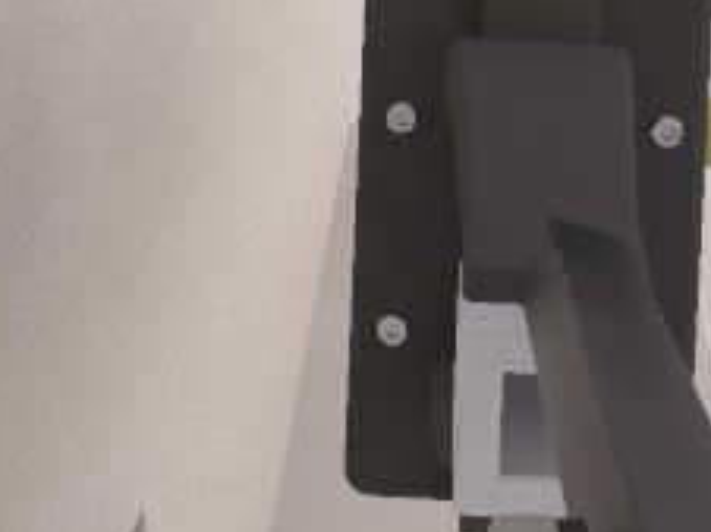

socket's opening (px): (553, 428)
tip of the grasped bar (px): (574, 269)
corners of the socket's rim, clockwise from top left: (503, 373), (608, 379), (603, 482), (498, 476)
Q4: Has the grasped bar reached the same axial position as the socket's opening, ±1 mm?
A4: yes
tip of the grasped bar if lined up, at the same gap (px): (553, 430)
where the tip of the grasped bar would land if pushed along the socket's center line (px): (573, 268)
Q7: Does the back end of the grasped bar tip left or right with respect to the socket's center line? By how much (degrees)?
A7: right, 2°
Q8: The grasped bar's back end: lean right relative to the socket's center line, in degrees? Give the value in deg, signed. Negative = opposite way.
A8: 2
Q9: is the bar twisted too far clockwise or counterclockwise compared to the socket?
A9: clockwise
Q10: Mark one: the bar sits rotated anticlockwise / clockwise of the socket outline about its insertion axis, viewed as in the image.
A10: clockwise
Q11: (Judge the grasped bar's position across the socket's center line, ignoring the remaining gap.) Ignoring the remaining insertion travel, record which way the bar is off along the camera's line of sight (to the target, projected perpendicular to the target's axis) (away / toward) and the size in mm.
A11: Toward, 17.8 mm
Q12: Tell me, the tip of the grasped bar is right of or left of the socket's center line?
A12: right
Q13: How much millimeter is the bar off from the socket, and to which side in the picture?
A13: 5.3 mm to the right
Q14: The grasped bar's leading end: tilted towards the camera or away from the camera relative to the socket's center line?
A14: away
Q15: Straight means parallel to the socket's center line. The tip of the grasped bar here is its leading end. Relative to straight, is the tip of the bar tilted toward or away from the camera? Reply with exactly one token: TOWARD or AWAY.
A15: AWAY
